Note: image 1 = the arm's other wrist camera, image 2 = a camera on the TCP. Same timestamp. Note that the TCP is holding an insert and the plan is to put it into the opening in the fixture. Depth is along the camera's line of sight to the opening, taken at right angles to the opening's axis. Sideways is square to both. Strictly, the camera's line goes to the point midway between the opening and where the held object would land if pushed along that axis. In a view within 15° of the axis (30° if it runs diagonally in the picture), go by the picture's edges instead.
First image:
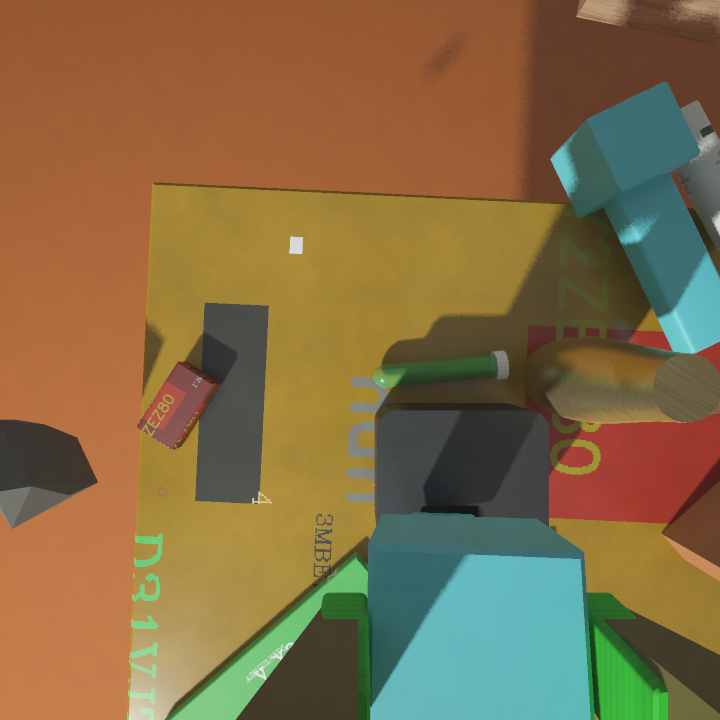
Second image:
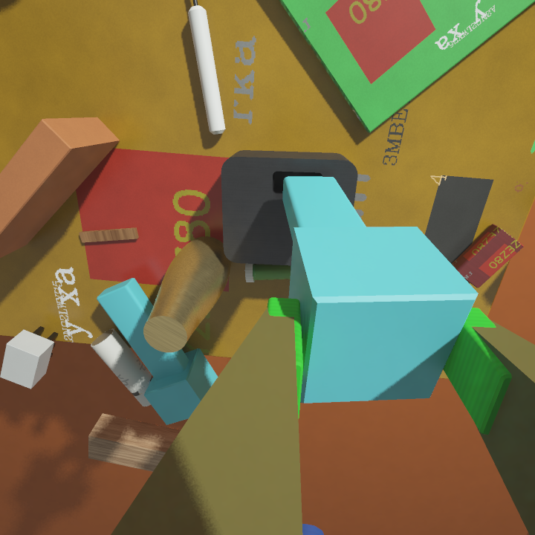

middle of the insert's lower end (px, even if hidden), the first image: (442, 530)
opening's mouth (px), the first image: (451, 522)
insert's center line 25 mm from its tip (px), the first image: (446, 544)
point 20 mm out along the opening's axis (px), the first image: (461, 540)
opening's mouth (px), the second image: (297, 185)
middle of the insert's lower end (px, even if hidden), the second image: (308, 189)
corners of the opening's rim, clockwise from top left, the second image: (272, 171), (323, 172), (320, 199), (272, 197)
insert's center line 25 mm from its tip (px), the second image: (316, 208)
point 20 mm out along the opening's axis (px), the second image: (297, 193)
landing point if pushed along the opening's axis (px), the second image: (307, 185)
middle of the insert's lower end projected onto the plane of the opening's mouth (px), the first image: (438, 522)
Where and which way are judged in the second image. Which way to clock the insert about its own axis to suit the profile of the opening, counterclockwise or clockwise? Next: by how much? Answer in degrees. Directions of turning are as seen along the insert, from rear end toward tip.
0.0 degrees
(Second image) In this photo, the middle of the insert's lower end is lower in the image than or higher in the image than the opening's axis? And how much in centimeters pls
0.0 cm
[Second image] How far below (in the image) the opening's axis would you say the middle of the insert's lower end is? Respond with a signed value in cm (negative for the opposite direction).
0.0
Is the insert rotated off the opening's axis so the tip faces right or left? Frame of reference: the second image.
left
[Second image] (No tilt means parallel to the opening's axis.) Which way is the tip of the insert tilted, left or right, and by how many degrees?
Left, 6.9 degrees
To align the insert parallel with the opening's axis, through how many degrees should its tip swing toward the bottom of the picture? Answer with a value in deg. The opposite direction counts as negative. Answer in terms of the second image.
9.5
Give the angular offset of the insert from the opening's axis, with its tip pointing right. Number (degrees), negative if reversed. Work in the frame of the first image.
2.0
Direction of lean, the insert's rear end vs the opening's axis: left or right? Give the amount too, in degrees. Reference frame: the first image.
2.0 degrees left
